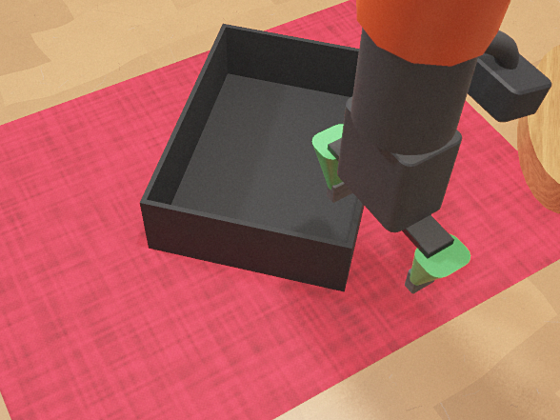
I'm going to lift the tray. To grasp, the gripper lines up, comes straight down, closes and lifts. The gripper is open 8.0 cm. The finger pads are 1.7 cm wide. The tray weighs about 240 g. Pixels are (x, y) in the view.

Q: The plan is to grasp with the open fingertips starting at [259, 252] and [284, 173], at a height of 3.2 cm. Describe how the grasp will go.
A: It's held firmly, and lifts cleanly.
